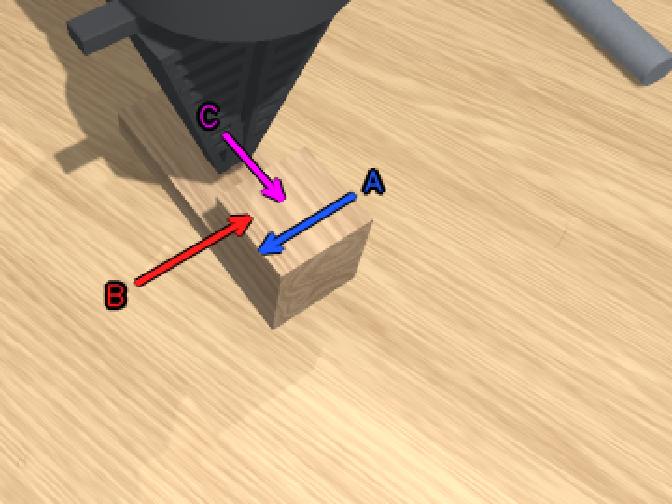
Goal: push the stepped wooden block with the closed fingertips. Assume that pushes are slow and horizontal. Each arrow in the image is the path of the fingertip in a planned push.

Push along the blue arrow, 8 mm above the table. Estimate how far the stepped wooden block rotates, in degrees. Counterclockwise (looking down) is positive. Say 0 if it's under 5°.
-33
